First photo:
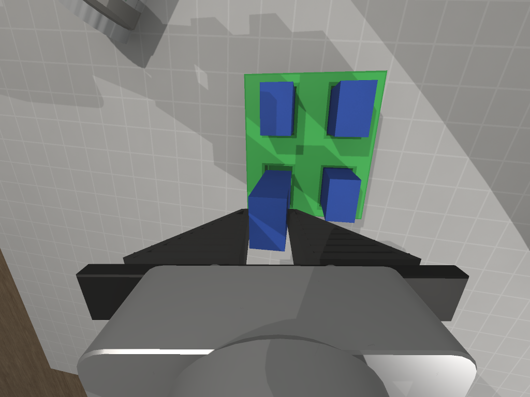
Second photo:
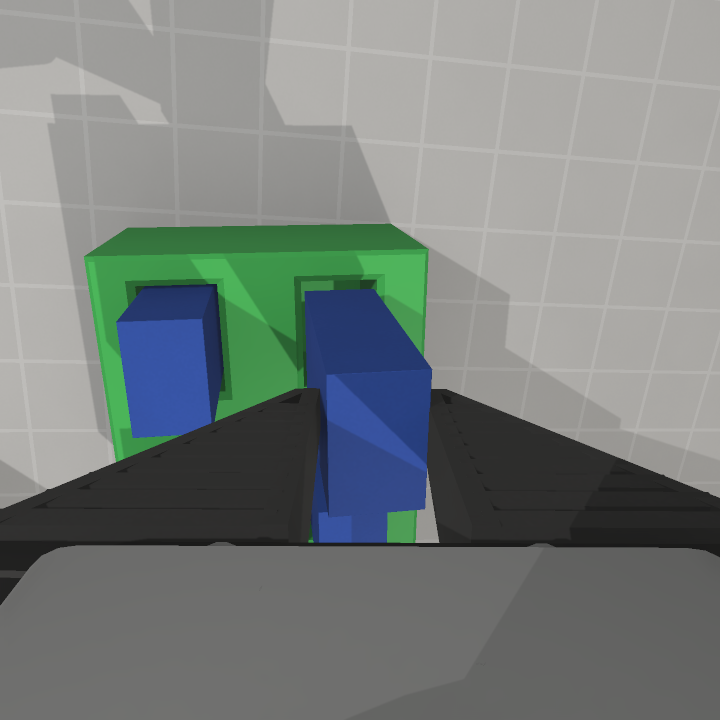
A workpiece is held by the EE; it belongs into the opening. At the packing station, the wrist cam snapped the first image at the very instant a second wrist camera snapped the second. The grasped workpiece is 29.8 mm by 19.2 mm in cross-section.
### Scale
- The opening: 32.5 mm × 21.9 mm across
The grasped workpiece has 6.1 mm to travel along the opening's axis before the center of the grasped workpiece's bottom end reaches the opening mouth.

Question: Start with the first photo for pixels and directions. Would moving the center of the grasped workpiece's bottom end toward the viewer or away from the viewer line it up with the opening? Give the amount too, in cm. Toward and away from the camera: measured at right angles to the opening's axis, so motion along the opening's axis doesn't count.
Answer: 0.03 cm toward

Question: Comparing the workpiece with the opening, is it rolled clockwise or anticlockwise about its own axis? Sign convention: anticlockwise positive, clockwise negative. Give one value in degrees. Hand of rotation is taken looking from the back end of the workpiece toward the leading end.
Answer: 0

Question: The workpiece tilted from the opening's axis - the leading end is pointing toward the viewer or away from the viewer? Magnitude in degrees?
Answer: 0 degrees

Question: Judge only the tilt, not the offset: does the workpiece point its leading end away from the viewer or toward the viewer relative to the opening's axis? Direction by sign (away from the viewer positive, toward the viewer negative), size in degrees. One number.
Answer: 0
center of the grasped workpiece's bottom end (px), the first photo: [278, 189]
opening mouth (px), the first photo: [277, 186]
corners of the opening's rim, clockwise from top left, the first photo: [264, 165], [292, 166], [290, 205], [264, 204]
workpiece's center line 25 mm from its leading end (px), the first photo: [274, 200]
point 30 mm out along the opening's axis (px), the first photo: [273, 198]
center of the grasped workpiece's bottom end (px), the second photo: [339, 341]
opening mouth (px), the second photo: [340, 336]
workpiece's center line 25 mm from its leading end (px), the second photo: [351, 373]
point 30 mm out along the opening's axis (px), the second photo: [354, 374]
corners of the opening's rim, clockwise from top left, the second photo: [301, 283], [378, 280], [376, 385], [304, 389]
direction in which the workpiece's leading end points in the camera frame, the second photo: [-0.15, -0.35, 0.93]
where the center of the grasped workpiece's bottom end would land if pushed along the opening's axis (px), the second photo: [337, 334]
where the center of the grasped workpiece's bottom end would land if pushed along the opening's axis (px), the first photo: [278, 186]

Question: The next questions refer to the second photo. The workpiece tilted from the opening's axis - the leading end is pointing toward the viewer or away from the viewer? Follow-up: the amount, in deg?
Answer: 0 degrees
